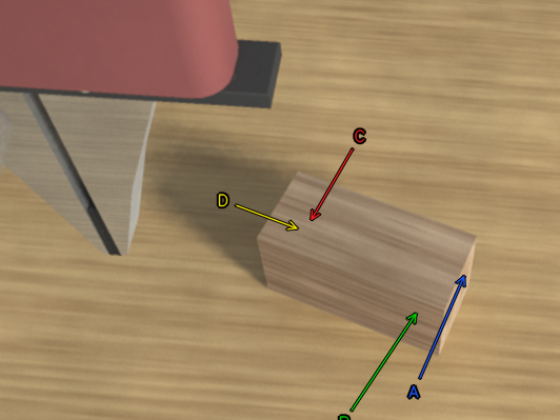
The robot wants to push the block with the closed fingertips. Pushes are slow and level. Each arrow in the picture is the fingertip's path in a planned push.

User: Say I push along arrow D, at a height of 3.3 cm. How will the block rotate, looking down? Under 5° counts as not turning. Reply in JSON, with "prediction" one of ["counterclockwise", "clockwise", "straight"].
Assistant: {"prediction": "straight"}

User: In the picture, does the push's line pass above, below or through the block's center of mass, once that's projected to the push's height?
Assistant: Through it

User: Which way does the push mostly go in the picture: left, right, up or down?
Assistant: right

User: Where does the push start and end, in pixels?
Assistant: From [236, 205] to [296, 228]
